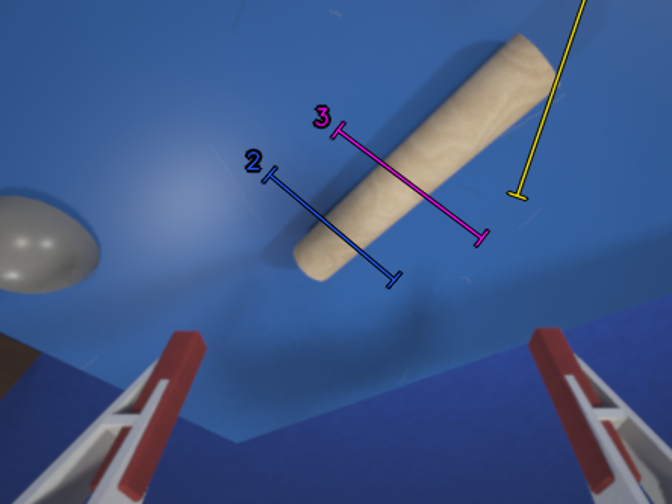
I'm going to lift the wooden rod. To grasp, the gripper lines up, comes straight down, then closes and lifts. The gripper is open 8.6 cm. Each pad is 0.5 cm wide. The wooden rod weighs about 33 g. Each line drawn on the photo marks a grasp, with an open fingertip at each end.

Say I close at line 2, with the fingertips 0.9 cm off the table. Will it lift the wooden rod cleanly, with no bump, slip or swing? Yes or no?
Yes
